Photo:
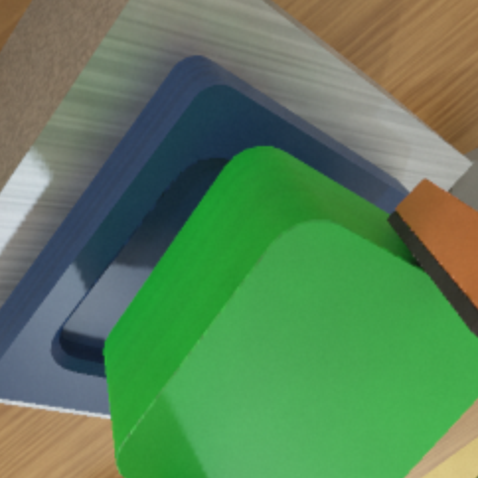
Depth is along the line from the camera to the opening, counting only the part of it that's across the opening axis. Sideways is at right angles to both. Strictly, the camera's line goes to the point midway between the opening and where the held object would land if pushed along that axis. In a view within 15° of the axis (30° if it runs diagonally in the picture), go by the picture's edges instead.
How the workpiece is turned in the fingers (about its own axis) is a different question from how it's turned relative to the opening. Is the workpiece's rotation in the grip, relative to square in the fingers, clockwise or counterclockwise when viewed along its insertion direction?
Counterclockwise

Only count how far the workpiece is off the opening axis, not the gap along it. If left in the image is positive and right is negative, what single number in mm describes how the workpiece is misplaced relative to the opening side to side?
-9 mm

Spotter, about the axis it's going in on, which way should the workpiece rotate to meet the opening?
Clockwise

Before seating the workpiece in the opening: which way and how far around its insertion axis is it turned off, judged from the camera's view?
counterclockwise 2°

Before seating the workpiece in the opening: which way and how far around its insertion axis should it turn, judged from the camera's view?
clockwise 2°

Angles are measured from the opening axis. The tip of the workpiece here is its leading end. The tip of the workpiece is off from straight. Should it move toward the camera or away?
toward

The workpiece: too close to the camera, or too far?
Too close

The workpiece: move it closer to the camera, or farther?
Farther

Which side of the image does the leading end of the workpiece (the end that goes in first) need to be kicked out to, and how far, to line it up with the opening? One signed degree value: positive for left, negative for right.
3°
